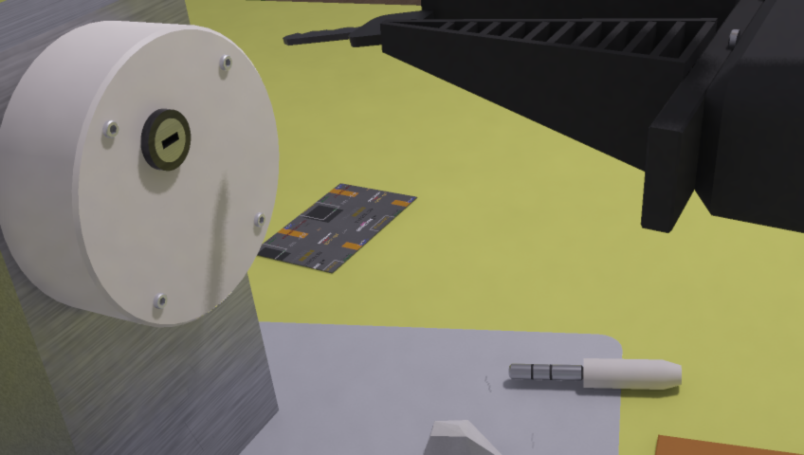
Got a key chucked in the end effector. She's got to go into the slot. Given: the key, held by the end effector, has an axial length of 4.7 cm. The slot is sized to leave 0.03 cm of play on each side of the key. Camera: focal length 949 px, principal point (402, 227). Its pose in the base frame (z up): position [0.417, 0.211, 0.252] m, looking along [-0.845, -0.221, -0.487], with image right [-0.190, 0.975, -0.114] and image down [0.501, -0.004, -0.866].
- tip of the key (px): (285, 39)
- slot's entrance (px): (170, 140)
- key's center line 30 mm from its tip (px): (371, 30)
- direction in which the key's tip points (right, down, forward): [-0.86, -0.01, 0.51]
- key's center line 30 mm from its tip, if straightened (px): (373, 45)
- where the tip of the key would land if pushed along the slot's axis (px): (243, 37)
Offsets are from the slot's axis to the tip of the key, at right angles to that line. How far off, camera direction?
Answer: 29.4 mm too far from the camera.
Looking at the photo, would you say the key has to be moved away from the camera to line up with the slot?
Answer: No
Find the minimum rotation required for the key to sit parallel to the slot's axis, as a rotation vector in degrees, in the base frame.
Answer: [-7, 2, -1]
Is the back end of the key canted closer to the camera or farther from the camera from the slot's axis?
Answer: closer
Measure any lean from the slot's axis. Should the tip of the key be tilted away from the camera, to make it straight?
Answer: No
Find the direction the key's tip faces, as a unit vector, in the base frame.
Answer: [-0.27, -0.95, -0.14]
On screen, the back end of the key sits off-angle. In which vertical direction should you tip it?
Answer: Down
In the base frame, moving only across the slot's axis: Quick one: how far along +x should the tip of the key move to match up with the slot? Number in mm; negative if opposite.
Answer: 38.2
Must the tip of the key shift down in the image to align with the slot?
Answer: yes
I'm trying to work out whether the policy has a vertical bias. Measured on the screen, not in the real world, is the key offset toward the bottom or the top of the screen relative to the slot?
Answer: Top
